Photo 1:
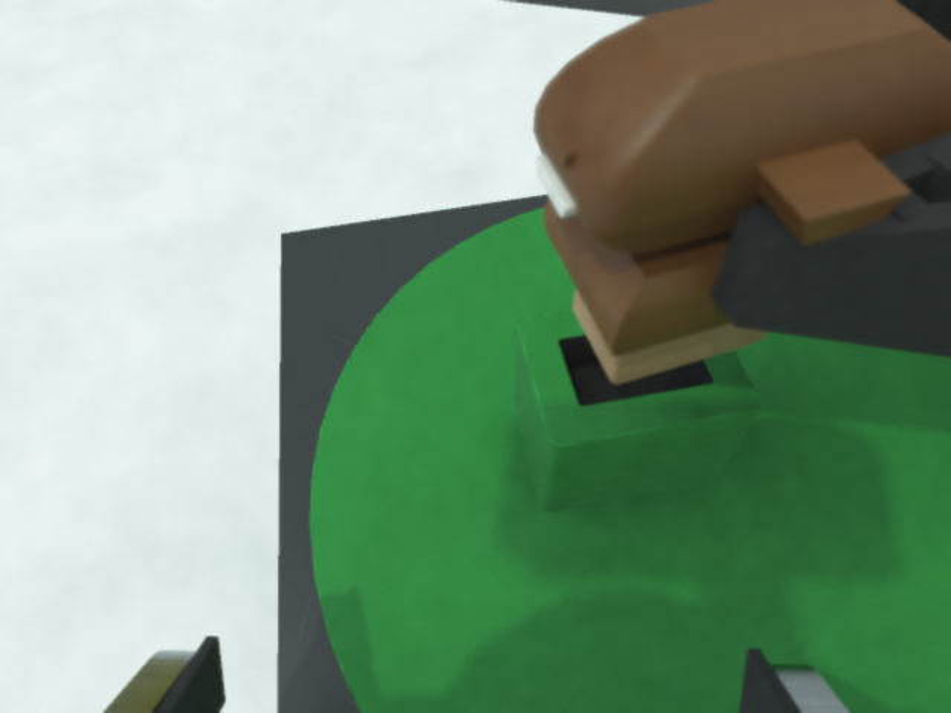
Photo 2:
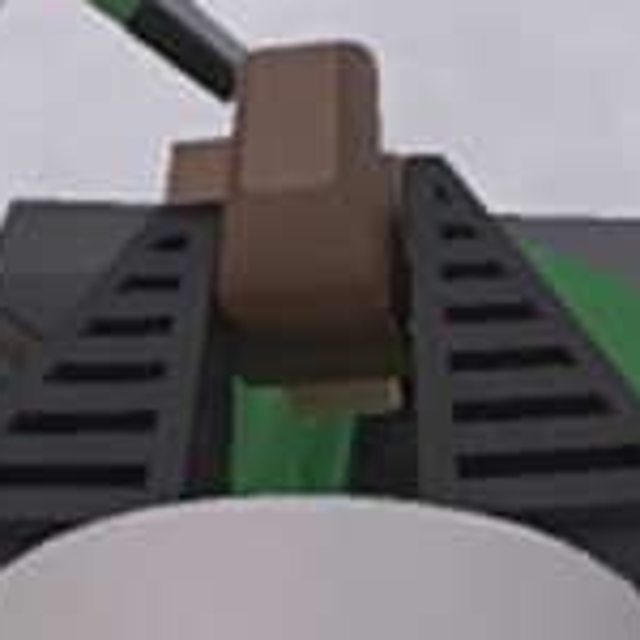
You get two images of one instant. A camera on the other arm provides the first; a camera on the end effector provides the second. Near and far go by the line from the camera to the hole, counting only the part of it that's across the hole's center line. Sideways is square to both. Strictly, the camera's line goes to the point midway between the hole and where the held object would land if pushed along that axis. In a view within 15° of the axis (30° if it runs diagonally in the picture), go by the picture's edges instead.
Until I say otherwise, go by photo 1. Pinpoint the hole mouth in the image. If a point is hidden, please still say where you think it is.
(633, 360)
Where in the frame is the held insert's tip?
(664, 326)
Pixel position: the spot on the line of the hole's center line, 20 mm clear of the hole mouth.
(657, 282)
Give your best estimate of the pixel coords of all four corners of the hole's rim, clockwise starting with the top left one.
(557, 339), (683, 318), (715, 383), (579, 407)
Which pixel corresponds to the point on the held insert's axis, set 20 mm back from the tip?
(704, 224)
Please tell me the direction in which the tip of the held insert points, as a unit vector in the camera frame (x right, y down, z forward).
[0.02, 0.56, 0.83]
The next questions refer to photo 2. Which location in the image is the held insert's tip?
(344, 346)
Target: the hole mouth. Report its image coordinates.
(402, 425)
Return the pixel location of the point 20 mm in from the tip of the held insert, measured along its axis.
(322, 252)
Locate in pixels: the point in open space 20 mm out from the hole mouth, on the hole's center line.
(392, 346)
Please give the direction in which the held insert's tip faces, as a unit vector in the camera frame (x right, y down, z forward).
[0.11, 0.69, 0.71]
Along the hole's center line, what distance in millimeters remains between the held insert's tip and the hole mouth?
18.0 mm
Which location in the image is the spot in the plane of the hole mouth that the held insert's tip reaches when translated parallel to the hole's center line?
(357, 417)
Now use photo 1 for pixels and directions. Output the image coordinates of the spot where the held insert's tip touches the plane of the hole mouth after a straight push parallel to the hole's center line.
(641, 393)
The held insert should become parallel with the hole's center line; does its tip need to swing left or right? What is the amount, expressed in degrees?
1° right
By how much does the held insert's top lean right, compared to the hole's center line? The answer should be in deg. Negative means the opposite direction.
1
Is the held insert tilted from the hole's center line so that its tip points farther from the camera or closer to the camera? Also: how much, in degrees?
2° farther
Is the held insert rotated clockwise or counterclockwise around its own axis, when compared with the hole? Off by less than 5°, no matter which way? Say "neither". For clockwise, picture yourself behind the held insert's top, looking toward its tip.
counterclockwise
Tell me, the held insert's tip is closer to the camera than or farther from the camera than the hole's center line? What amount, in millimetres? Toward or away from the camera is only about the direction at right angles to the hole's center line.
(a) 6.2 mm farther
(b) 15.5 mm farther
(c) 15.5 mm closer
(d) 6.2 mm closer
d
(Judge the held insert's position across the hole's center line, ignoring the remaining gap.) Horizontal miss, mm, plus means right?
2.9 mm
